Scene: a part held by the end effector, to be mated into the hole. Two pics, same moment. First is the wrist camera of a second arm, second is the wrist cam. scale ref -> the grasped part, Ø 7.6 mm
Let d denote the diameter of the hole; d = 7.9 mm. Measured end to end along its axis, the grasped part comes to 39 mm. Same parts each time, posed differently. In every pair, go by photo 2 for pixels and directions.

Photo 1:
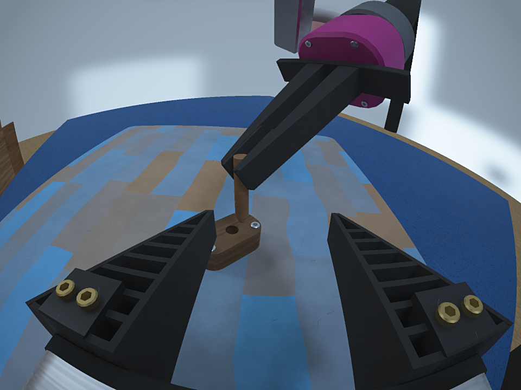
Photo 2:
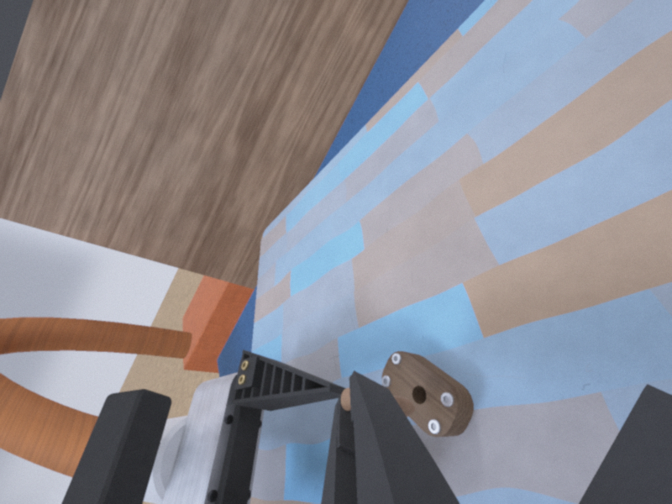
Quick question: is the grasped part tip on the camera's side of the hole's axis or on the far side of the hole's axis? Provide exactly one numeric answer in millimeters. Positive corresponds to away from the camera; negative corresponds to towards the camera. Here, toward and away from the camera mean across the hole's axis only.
-0.9
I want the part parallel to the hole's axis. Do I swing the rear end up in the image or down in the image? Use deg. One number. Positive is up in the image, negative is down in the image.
-3.1
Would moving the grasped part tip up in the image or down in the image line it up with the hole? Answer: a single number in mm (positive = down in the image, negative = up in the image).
-5.6
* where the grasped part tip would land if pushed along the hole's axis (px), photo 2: (421, 408)

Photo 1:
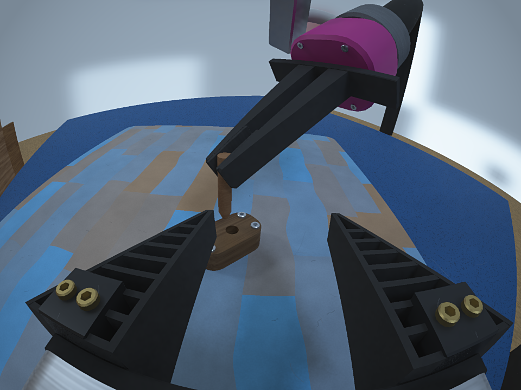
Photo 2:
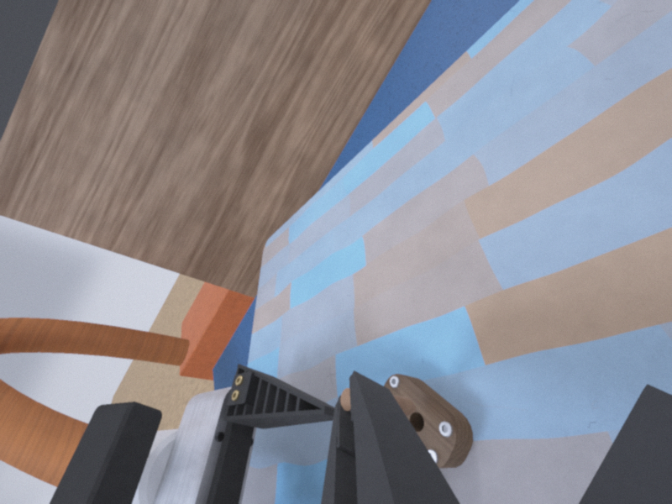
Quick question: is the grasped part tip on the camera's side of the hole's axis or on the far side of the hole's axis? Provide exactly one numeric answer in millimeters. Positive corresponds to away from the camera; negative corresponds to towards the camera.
-2.4
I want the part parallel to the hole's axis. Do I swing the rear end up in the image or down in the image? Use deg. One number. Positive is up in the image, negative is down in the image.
0.4
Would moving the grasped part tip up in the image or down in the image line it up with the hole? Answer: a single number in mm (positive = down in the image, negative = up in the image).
5.4
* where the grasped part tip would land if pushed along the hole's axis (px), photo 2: (421, 408)
